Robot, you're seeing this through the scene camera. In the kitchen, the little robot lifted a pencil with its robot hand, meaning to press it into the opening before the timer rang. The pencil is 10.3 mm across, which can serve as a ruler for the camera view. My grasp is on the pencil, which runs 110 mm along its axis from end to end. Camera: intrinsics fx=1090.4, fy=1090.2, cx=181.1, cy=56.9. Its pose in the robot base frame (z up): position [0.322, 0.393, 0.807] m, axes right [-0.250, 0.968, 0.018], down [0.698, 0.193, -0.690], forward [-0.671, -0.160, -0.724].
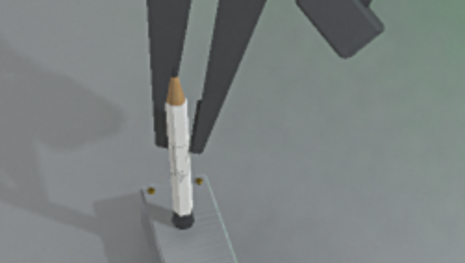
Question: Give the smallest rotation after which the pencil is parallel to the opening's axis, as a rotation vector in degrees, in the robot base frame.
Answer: [-5, 4, 0]

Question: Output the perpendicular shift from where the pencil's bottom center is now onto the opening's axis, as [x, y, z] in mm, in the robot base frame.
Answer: [-1.5, -1.0, 0.0]

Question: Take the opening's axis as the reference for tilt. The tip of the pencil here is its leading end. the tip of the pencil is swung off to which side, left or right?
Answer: right

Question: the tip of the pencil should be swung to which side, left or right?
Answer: left

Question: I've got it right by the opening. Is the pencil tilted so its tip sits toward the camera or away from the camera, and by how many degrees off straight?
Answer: Tip toward the camera, 5°

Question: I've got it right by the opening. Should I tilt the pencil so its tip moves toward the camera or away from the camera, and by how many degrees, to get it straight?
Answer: Tip away from the camera, 5°

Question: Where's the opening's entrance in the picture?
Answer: [182, 220]

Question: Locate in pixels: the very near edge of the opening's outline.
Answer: [182, 229]

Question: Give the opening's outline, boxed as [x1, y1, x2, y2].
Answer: [171, 210, 194, 229]

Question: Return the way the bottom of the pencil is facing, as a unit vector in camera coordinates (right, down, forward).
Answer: [0.04, 0.75, 0.66]

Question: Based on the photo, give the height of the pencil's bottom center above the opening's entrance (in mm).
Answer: 0.6 mm

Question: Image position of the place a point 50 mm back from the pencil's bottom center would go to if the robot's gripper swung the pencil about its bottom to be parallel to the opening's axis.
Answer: [185, 163]

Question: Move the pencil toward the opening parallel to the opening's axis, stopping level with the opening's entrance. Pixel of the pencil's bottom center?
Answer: [183, 222]
